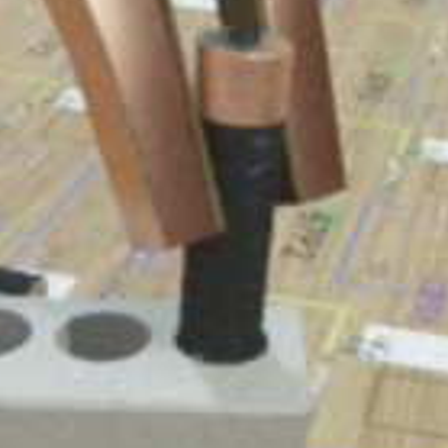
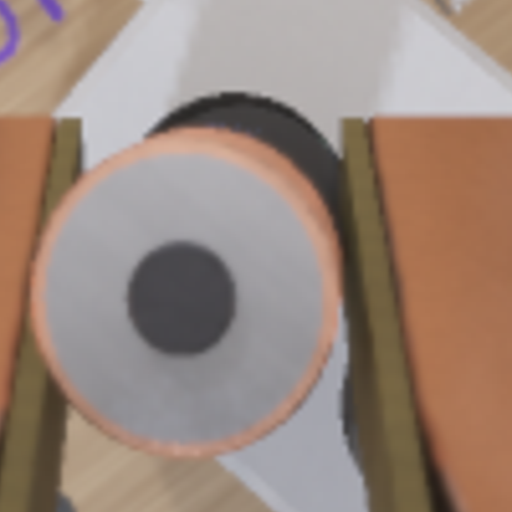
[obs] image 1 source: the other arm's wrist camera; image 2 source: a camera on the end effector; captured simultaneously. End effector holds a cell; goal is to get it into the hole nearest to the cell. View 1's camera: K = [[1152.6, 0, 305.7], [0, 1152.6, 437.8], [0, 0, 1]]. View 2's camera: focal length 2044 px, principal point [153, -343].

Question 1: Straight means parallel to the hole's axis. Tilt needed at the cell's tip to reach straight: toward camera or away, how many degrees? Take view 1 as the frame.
Away, 3°
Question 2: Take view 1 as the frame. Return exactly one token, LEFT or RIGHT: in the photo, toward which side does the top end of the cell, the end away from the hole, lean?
RIGHT
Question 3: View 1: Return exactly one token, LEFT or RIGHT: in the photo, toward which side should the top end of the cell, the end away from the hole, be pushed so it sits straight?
LEFT
